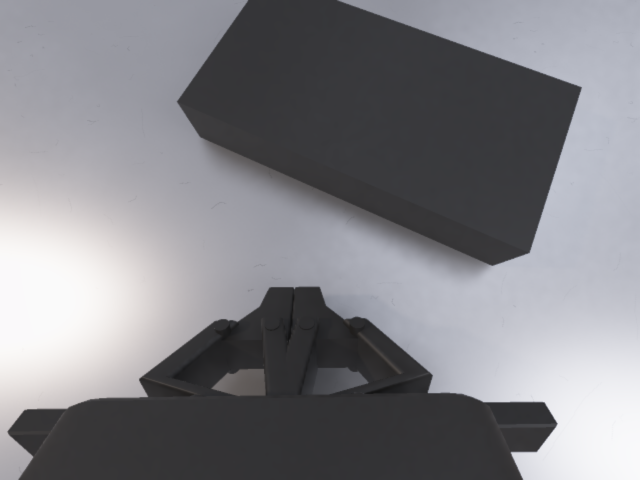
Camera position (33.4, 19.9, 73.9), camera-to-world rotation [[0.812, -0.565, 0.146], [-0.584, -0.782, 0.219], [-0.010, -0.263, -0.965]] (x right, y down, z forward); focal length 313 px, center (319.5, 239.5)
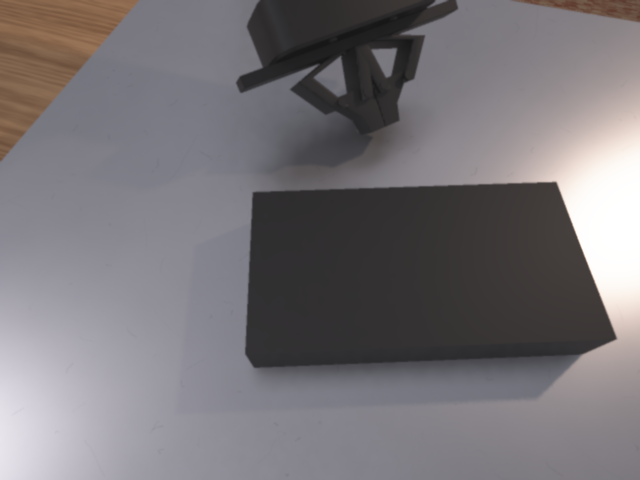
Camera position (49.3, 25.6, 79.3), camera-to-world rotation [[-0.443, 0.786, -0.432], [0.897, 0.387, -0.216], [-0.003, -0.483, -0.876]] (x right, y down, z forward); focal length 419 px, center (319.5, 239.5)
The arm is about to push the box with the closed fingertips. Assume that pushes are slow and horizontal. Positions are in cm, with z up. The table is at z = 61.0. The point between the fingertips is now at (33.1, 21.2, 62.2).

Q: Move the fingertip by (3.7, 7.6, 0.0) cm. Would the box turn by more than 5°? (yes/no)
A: yes

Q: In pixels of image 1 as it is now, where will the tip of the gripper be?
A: (266, 107)

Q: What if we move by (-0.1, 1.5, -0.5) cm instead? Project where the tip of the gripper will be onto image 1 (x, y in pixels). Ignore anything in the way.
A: (272, 273)
